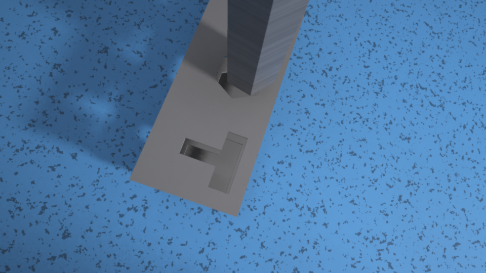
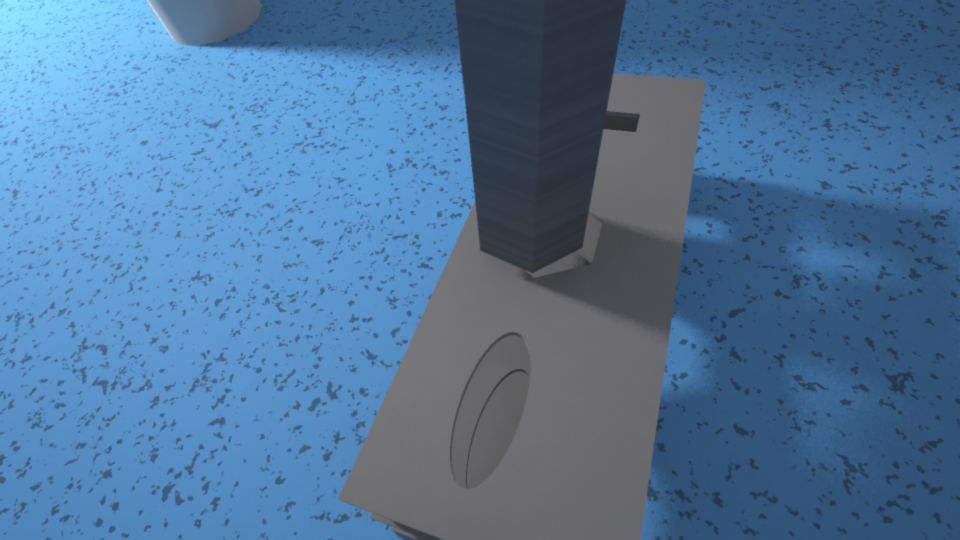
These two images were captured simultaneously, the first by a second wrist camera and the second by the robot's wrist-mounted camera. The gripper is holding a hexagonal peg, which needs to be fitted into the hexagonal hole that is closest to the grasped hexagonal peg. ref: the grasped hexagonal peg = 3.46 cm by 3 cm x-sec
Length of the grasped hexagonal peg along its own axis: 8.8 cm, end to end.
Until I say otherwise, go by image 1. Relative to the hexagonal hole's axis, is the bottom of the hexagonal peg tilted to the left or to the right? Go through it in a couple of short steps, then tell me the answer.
Bottom at (250, 70)
50 mm back along its center line: (260, 19)
If it were straight, that would be at (268, 22)
The difference has a component of 8.7 px to the left
At about 2.18 px/mm, that's 8.7 / 2.18 = 4.0 mm
Its top leans asin(4.0 / 50) = 5° that way, so its bottom points to the right
So: right

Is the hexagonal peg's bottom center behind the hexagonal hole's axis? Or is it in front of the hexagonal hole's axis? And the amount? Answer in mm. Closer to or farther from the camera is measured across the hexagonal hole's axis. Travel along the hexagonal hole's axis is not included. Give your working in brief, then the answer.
Image 1: bottom at (250, 70), hexagonal hole at (240, 75)
Image 2: bottom at (529, 226), hexagonal hole at (548, 233)
Let g be the gap along the axis, d the offset away from image 1's camera, and s the offset to the right in image 1
s ≈ 5.2 mm
In image 1 it looks 4.8 mm out along the axis: 0.44 g + 0.9 d - 0.03 s = 4.8
In image 2 it looks 2.3 mm out along the axis: 0.64 g - 0.74 d + 0.19 s = 2.3
Solving: g = 5.4 mm, d = 2.9 mm
So: 2.9 mm behind

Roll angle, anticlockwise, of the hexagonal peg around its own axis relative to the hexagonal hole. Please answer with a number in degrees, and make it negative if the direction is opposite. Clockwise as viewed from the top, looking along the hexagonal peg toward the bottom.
18
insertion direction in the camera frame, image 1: [-0.14, 0.19, 0.97]
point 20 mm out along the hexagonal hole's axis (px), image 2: (547, 187)
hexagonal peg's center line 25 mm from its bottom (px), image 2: (531, 165)
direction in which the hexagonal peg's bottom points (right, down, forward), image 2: [0.06, 0.57, 0.82]
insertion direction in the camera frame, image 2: [0.14, 0.59, 0.80]
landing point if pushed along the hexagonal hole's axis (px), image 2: (530, 237)
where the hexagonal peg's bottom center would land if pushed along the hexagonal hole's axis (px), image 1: (249, 74)
